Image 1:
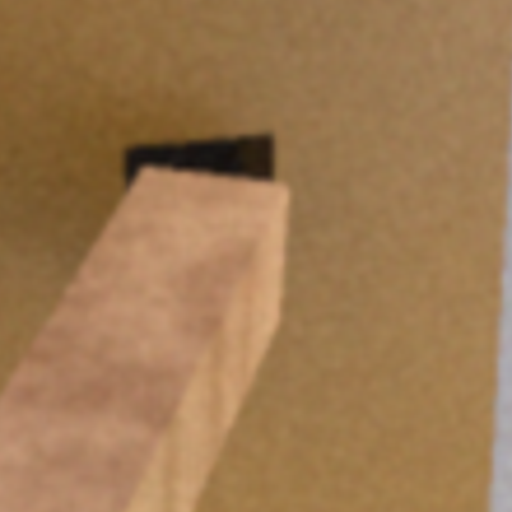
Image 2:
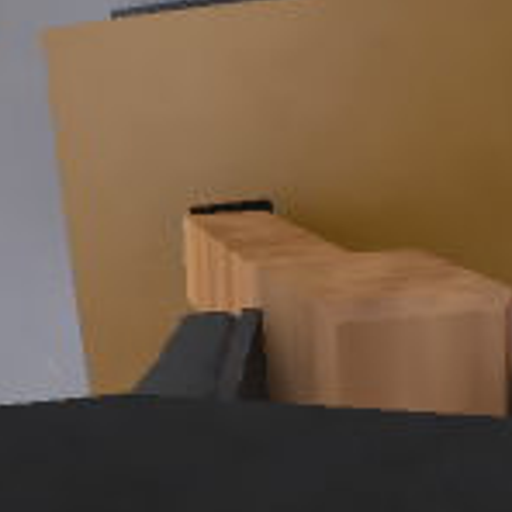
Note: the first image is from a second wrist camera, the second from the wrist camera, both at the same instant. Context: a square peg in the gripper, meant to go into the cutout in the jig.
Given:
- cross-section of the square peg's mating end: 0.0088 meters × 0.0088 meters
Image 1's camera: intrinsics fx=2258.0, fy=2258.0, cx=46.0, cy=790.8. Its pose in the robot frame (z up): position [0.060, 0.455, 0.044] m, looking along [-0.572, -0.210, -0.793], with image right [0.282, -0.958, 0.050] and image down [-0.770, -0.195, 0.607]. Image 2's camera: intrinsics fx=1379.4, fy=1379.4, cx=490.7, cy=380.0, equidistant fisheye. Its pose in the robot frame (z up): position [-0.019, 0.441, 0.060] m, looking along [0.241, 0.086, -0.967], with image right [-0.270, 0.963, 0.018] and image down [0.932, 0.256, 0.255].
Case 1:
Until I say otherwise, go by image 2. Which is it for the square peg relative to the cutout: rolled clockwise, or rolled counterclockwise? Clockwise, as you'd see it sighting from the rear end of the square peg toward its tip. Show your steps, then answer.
Across its tip, its midline runs from [223, 212] to [227, 294]
Matched to the cutout, that would run from [220, 213] to [230, 294]
So it's rolled about 5° clockwise
Answer: clockwise
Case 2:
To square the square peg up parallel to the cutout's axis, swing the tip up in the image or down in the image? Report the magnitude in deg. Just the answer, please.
up, 2 deg
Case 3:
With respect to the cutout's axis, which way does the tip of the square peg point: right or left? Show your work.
Tip at [225, 253]
50 mm back along its center line: [339, 339]
If it were straight, that would be at [109, 370]
The difference has a component of 224.7 px right
At about 13.65 px/mm, that's 224.7 / 13.65 = 16.5 mm
Its rear end leans asin(16.5 / 50) = 19° that way, so its tip points left
Answer: left
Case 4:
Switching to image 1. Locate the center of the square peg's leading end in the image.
[213, 243]
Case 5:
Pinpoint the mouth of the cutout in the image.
[201, 211]
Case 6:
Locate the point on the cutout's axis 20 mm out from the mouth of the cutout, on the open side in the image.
[238, 357]
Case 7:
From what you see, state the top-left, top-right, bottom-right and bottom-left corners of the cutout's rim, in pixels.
[122, 146], [274, 132], [276, 274], [130, 287]
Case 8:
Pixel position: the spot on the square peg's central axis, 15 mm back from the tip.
[152, 357]
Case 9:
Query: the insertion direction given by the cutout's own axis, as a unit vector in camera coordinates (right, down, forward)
[-0.05, -0.61, 0.79]
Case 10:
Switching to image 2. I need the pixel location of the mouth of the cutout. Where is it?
[235, 244]
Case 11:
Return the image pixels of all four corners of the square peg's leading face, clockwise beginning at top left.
[183, 215], [264, 210], [267, 291], [187, 297]
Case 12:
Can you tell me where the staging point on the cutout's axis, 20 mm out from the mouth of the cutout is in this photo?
[201, 277]
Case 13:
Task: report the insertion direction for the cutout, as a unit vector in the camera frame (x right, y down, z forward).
[-0.02, -0.26, 0.97]
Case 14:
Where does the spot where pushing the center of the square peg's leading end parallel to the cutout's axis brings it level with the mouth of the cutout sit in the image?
[233, 246]
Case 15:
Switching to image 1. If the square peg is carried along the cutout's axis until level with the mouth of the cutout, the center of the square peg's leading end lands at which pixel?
[204, 208]
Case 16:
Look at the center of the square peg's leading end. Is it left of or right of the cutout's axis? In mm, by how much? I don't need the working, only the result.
right, 0.2 mm
